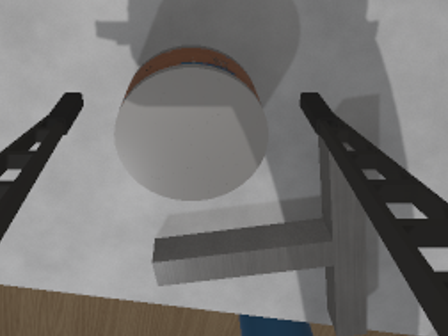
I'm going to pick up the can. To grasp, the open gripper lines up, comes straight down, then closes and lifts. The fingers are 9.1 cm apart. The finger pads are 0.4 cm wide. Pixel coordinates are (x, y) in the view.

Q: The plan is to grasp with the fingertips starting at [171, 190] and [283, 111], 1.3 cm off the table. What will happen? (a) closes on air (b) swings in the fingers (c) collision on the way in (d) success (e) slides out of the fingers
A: e
